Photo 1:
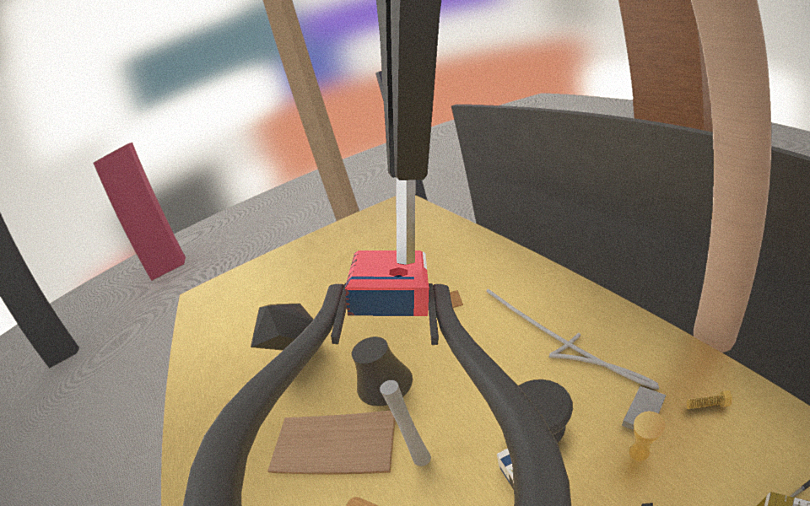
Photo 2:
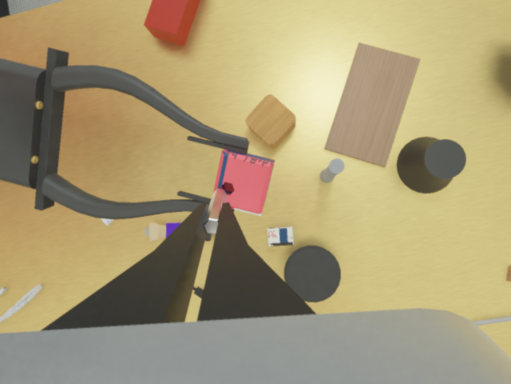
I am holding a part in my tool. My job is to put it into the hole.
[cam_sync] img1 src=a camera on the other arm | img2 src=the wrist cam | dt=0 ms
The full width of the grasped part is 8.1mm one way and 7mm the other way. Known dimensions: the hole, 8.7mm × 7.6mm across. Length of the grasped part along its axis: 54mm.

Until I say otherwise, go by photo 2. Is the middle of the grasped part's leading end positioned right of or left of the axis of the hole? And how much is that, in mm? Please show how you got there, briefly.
Tip at [219, 194], hole at [227, 188]
Gap along the axis ≈ 5.9 mm
Pushed straight in, it lands at [221, 192]
Its miss has a component of 5.6 px left
Scale that way ≈ 1.66 px/mm
Offset = 5.6 / 1.66 = 3.4 mm
So: 3.4 mm left
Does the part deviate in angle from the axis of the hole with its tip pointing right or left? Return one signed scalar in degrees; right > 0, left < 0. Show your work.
Tip at [219, 194]
50 mm back along its center line: [212, 223]
If it were straight, that would be at [196, 220]
The difference has a component of 15.7 px right
At about 2.18 px/mm, that's 15.7 / 2.18 = 7.2 mm
Its rear end leans asin(7.2 / 50) = 8° that way, so its tip points left
So: -8
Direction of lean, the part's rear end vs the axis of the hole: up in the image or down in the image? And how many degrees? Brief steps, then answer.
Tip at [219, 194]
50 mm back along its center line: [212, 223]
If it were straight, that would be at [196, 220]
The difference has a component of 3.5 px down in the image
At about 2.13 px/mm, that's 3.5 / 2.13 = 1.6 mm
Its rear end leans asin(1.6 / 50) = 2° that way, so its tip points up in the image
So: 2° down
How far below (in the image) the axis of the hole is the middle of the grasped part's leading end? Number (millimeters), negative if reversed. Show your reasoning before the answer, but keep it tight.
Tip at [219, 194], hole at [227, 188]
Gap along the axis ≈ 5.9 mm
Pushed straight in, it lands at [221, 192]
Its miss has a component of 3.7 px down in the image
Scale that way ≈ 1.64 px/mm
Offset = 3.7 / 1.64 = 2.3 mm
So: 2.3
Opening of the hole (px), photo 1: [398, 272]
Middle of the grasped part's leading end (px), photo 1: [405, 262]
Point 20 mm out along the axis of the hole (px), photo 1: [398, 226]
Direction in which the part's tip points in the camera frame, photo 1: [0.00, 0.96, 0.29]
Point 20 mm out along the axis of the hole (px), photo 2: [220, 196]
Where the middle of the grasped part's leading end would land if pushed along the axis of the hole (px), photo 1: [405, 275]
